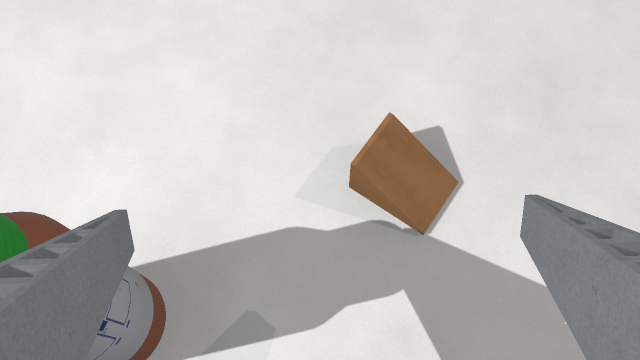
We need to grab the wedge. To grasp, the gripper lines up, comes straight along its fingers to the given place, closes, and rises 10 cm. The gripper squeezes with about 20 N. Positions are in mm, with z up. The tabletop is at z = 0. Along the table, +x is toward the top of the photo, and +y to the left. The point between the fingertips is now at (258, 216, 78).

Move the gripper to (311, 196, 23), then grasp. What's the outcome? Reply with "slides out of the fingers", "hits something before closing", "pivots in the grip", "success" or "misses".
slides out of the fingers

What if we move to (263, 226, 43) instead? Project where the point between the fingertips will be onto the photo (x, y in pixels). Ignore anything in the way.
(296, 243)

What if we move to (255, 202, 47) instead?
(375, 267)

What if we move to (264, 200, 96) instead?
(402, 170)

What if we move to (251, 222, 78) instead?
(302, 251)

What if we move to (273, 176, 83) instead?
(491, 158)

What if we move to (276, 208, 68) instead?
(358, 171)

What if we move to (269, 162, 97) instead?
(577, 147)

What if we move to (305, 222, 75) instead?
(304, 67)
